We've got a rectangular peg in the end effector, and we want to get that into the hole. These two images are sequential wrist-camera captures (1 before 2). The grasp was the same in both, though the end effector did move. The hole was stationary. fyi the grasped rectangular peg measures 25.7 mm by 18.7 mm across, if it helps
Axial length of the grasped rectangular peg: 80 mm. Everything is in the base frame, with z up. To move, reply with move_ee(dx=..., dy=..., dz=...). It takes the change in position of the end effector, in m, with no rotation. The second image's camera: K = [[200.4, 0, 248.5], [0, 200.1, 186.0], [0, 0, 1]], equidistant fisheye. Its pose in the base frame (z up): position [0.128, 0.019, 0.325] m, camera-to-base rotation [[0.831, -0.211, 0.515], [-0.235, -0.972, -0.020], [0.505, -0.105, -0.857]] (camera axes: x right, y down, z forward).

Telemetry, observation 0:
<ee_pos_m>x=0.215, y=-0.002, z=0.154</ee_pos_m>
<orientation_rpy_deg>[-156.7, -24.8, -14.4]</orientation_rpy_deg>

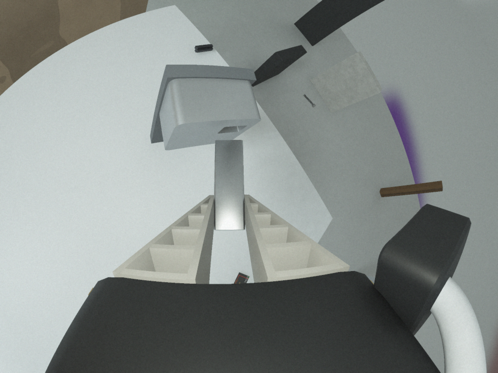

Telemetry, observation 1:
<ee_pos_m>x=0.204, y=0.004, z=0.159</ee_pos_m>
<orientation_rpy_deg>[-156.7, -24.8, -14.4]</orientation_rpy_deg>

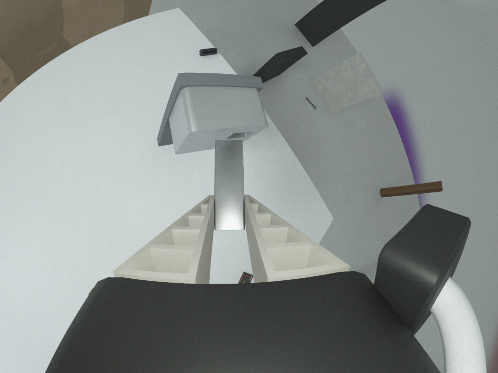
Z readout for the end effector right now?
0.159 m

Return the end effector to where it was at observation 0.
move_ee(dx=0.011, dy=-0.006, dz=-0.005)
